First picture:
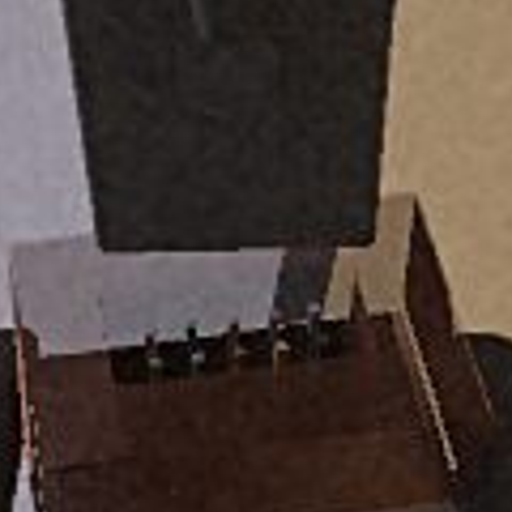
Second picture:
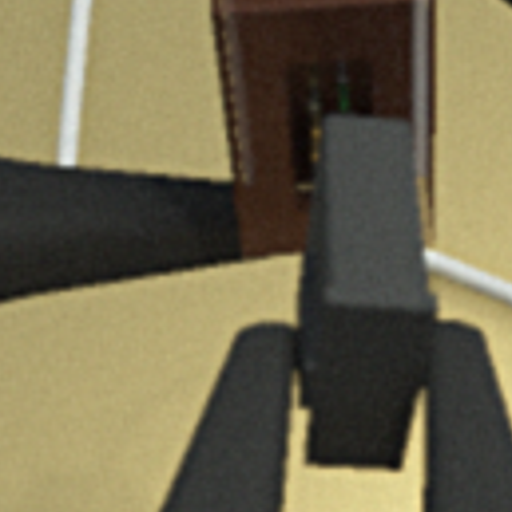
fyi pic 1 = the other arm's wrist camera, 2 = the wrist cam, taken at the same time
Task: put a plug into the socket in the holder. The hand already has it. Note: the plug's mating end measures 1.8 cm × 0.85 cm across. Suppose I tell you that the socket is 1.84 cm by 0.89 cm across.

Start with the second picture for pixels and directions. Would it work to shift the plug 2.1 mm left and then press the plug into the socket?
No. Roll the plug 9° counterclockwise, as seen from its rear end. Then make that move, and guide it straight in.

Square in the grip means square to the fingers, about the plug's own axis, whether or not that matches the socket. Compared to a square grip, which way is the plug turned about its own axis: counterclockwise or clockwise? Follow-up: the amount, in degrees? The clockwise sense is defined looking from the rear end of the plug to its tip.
clockwise, 9°

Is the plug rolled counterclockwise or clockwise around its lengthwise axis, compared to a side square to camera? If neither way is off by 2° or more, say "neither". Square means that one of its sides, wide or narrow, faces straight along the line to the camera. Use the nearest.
clockwise
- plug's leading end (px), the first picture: [235, 207]
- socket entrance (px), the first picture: [236, 321]
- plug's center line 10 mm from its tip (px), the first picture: [231, 87]
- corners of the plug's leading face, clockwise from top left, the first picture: [103, 166], [368, 159], [376, 250], [96, 257]
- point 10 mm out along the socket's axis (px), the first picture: [235, 218]
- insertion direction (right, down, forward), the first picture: [0.04, 0.60, 0.80]
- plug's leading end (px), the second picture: [355, 194]
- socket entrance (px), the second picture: [331, 140]
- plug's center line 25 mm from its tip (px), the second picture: [365, 368]
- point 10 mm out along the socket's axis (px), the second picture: [333, 199]
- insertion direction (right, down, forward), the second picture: [0.00, -0.75, 0.66]
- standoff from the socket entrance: 8.9 mm
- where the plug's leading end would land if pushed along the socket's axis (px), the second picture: [352, 141]
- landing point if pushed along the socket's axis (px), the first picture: [236, 298]
